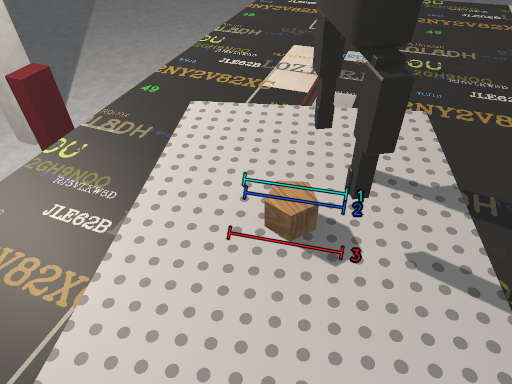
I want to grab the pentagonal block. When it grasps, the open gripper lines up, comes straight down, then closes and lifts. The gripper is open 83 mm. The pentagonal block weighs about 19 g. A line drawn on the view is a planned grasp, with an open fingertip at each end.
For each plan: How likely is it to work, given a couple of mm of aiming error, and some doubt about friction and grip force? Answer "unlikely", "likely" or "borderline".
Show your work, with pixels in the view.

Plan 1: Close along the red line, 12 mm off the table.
Open fingertips: [229, 232] and [341, 252]
Way in: clear.
Between the pads: nothing. They close 5 mm to the side of it.
Answer: unlikely
